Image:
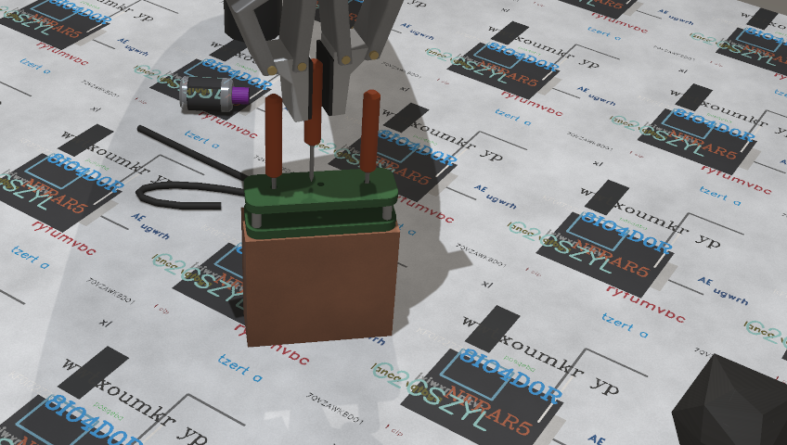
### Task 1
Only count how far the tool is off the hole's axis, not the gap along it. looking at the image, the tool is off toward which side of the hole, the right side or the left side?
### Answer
the left side

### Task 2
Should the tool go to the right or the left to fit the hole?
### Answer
It should go to the right.

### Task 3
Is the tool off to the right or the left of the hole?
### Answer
It's off to the left.

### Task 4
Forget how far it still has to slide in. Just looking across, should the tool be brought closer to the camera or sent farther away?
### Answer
farther away
